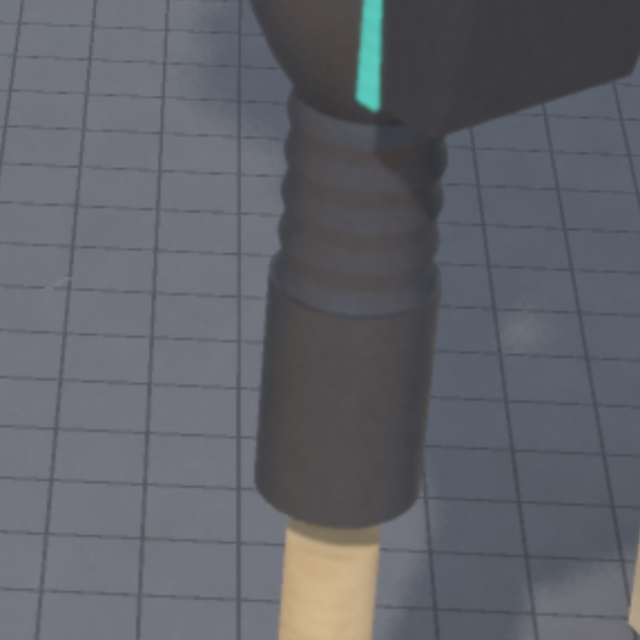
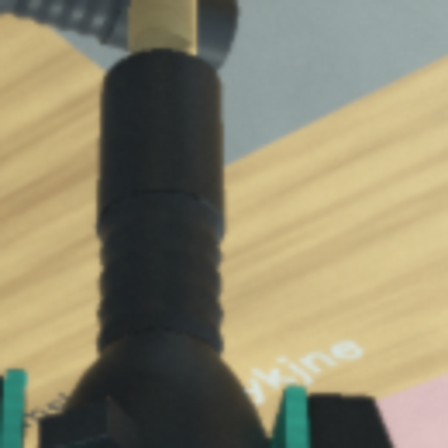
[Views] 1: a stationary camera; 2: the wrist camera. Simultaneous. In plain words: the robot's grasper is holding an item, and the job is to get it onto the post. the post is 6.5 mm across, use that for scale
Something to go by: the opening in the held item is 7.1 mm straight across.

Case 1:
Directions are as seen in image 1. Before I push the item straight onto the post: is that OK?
Yes. It's lined up and straight, so push it straight on.

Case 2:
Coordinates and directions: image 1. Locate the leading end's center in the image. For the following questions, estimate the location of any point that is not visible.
x=336, y=484

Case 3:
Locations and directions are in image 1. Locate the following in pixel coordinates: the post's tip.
x=333, y=533

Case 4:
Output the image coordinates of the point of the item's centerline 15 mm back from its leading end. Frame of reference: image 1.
x=353, y=296

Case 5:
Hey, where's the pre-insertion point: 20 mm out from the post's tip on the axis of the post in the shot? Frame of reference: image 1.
x=354, y=285

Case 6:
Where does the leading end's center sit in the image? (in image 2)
x=161, y=87

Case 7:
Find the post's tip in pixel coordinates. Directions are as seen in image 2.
x=162, y=55

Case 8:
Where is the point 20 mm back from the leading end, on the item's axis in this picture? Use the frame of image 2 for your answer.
x=160, y=259

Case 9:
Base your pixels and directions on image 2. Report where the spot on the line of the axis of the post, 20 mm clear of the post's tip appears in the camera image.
x=160, y=221

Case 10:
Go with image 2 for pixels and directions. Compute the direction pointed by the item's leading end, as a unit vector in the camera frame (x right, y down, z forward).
[0.03, -0.79, 0.62]

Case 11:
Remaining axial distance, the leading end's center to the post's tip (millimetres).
4.1 mm

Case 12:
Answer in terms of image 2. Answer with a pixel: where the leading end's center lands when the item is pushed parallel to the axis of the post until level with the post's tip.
x=161, y=55

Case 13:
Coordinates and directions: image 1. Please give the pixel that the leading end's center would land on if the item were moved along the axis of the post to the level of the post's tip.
x=332, y=533
